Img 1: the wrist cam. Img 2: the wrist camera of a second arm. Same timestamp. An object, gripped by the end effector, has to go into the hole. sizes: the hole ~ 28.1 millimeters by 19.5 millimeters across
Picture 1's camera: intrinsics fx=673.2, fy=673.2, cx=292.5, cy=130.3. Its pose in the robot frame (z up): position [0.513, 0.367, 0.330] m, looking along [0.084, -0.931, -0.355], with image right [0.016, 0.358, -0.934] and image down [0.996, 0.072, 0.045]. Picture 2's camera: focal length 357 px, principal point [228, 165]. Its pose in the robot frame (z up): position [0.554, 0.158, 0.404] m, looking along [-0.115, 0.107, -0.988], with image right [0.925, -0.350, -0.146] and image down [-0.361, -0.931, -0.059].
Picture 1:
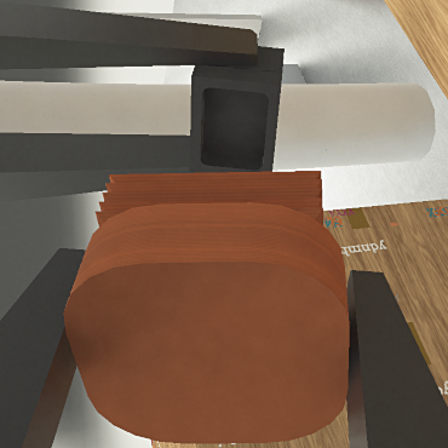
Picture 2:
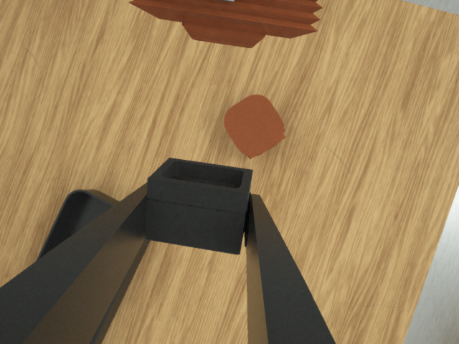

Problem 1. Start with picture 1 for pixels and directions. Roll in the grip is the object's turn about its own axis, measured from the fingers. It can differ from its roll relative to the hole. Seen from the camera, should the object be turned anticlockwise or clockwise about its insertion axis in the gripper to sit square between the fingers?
Clockwise
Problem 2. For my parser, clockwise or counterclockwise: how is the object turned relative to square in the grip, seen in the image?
counterclockwise
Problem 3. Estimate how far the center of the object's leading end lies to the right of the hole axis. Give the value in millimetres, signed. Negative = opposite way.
3.5
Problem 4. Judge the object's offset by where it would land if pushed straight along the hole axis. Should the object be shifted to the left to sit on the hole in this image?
Yes
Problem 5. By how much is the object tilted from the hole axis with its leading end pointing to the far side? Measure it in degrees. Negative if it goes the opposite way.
-1
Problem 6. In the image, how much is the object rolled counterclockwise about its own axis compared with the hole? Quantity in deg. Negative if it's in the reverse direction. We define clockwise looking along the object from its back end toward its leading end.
7
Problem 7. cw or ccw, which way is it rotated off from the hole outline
ccw
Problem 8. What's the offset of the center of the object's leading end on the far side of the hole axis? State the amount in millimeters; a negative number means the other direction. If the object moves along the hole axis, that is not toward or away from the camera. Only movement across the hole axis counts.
1.0
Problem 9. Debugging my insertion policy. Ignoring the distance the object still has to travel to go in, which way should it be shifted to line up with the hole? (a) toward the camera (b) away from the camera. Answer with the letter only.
a
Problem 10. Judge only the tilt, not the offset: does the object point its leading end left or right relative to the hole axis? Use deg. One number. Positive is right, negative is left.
-1
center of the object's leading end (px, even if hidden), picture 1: [227, 239]
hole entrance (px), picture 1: [233, 130]
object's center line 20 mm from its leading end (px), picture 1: [219, 303]
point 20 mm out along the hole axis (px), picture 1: [226, 170]
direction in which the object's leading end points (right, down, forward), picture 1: [0.01, -0.57, 0.82]
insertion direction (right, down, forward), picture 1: [0.03, -0.55, 0.83]
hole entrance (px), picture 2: [204, 173]
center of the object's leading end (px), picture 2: [222, 43]
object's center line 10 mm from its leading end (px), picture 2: [226, 11]
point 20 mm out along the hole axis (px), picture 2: [209, 120]
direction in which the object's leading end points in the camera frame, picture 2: [-0.14, 0.95, 0.29]
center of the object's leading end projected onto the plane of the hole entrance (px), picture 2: [209, 171]
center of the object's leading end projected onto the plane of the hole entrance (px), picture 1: [244, 135]
